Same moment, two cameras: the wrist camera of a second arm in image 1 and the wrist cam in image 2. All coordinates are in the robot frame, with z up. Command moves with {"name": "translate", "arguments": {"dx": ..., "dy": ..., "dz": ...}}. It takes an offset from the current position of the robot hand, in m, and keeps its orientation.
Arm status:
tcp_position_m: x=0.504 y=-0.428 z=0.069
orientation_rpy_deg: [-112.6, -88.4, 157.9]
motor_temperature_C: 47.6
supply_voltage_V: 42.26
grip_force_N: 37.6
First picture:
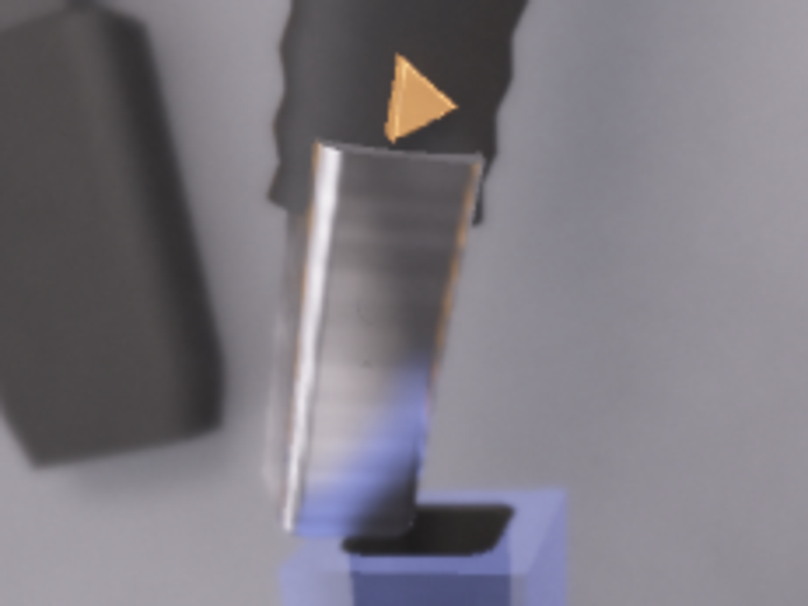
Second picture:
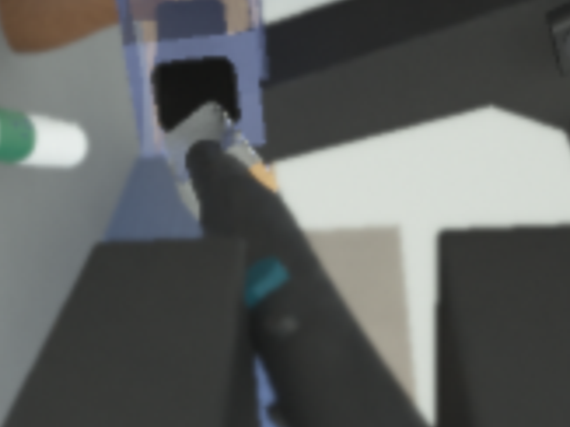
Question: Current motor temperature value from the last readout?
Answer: 47.6 C
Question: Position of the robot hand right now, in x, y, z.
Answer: x=0.504 y=-0.428 z=0.069
